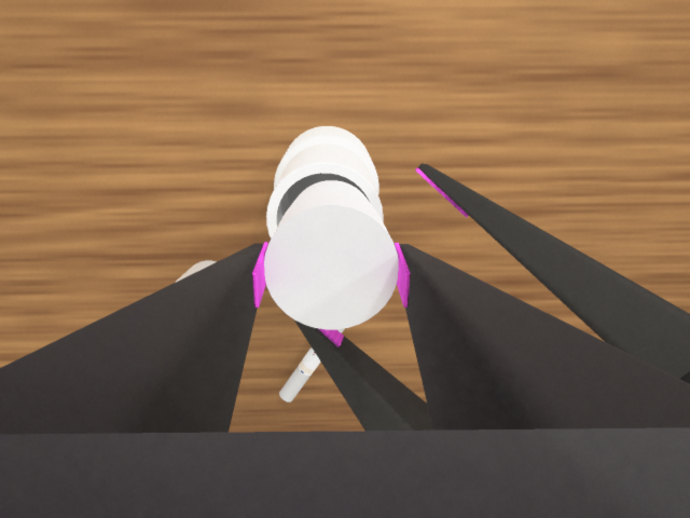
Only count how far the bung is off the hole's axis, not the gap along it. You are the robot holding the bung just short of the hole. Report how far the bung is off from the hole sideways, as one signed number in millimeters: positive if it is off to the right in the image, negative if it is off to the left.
+2 mm
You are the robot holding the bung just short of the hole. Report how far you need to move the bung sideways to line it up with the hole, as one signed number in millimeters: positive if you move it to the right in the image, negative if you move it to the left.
-2 mm
